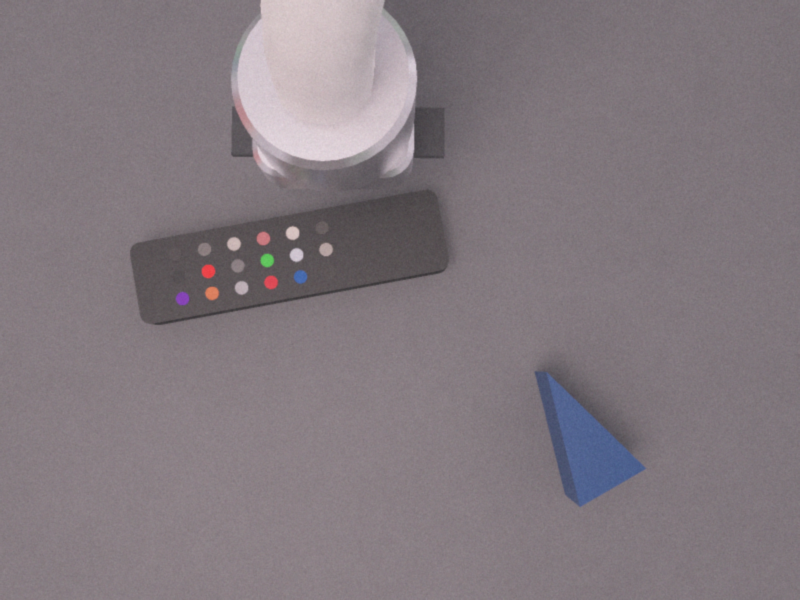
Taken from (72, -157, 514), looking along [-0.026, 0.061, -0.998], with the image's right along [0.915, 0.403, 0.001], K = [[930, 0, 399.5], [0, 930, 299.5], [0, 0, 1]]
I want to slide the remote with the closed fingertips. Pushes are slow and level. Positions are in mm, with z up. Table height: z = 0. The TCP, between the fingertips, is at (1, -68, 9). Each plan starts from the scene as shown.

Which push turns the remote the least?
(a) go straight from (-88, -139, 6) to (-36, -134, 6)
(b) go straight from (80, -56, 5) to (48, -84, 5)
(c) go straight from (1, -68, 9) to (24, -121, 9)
(b)
